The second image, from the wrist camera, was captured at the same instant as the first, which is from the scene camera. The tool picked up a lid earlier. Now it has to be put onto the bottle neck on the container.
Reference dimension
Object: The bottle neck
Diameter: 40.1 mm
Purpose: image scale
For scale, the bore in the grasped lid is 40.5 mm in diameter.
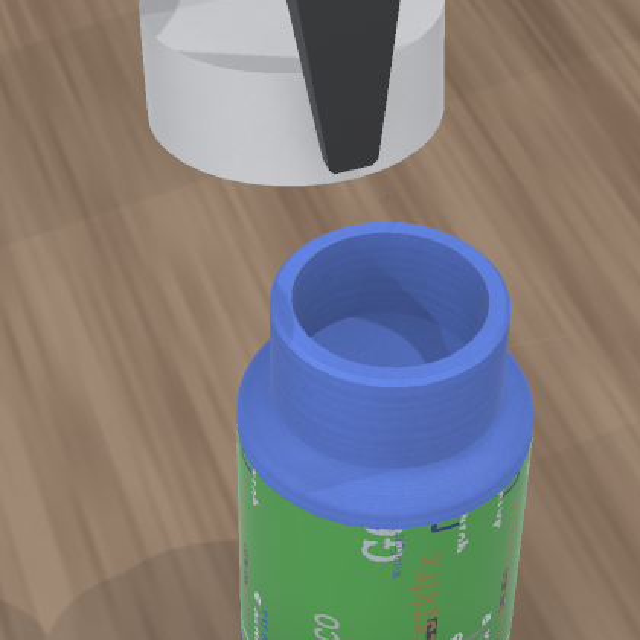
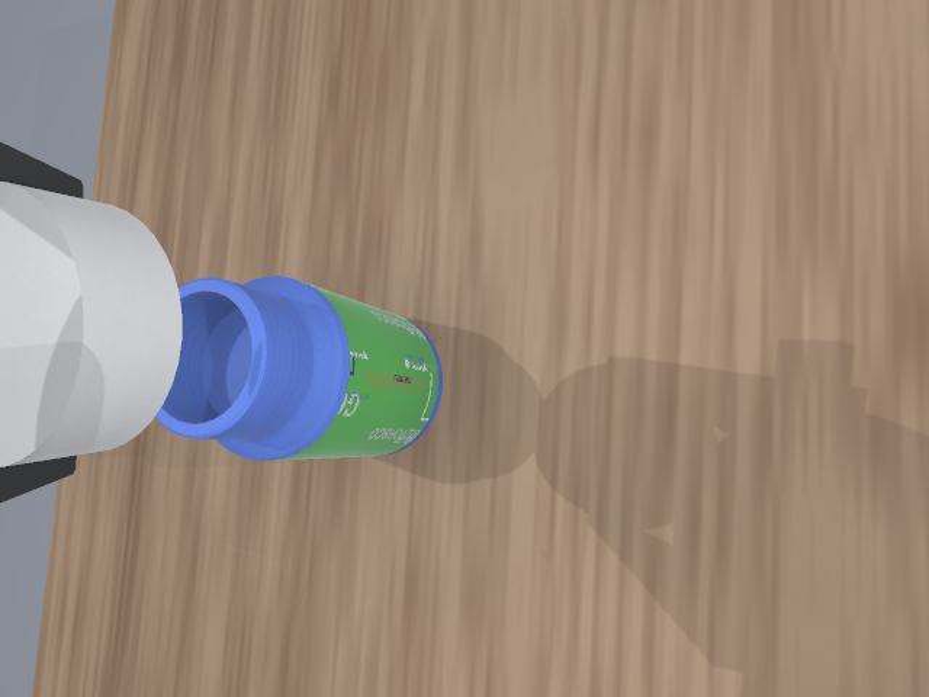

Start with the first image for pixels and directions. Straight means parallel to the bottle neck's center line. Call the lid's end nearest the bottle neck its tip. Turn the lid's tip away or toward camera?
away
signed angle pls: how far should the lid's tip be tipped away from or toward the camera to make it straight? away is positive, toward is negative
+7°
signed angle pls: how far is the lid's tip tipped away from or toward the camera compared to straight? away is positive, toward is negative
-7°
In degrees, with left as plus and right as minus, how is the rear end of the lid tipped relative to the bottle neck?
+2°
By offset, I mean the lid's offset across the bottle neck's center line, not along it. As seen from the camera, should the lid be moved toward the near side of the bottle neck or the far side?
far
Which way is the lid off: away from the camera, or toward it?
toward
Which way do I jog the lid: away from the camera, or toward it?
away
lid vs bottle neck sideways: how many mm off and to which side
16 mm, left
